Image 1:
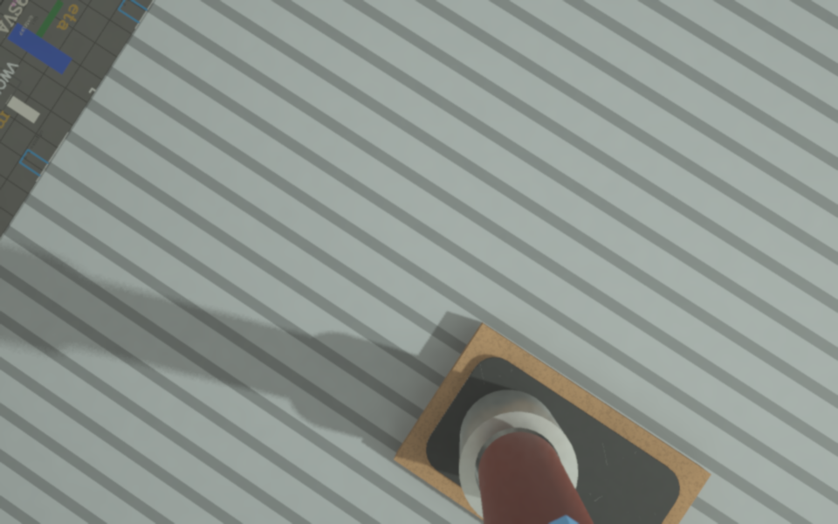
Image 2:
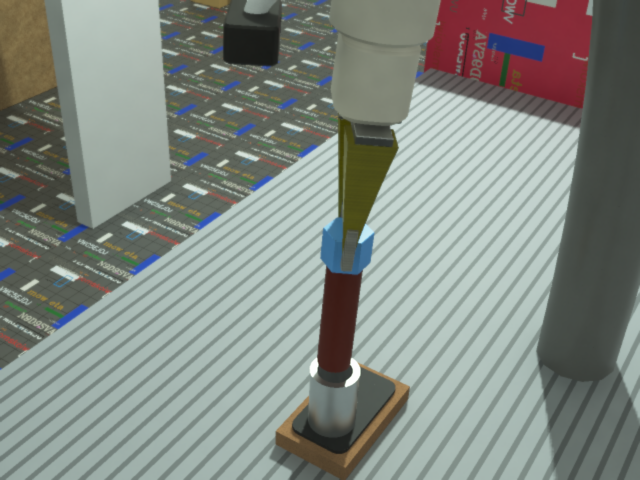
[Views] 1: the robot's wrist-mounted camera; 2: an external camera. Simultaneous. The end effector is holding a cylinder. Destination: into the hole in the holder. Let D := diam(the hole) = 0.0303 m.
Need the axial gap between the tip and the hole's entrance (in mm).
8 mm
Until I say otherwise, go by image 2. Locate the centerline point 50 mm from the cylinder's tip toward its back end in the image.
(339, 314)
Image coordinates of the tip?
(333, 362)
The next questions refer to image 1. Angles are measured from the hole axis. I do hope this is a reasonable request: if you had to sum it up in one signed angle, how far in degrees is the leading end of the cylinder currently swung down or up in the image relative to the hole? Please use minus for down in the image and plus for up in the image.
+2°
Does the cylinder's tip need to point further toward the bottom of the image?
Yes
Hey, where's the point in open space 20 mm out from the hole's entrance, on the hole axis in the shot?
(522, 485)
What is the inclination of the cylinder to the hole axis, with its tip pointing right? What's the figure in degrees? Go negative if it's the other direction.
-1
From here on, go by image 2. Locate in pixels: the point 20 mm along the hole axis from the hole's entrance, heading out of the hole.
(336, 351)
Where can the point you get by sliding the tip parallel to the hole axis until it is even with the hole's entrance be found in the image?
(333, 370)
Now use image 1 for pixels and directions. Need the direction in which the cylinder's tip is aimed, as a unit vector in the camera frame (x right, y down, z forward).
[0.04, -0.01, 1.00]
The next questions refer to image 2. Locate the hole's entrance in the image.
(335, 370)
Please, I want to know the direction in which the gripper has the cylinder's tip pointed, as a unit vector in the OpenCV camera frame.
[-0.08, 0.83, 0.55]
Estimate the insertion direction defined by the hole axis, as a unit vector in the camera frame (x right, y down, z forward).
[-0.04, 0.83, 0.56]
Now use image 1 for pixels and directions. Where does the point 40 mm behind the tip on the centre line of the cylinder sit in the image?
(531, 510)
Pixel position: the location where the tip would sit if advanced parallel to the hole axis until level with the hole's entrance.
(517, 466)
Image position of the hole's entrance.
(518, 471)
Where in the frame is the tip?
(519, 472)
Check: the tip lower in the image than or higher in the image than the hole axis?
Higher
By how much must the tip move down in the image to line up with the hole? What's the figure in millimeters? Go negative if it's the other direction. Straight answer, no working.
2
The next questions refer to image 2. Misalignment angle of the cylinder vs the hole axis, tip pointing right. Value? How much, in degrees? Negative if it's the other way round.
-2
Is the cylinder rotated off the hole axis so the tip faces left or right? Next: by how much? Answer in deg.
Left, 2°
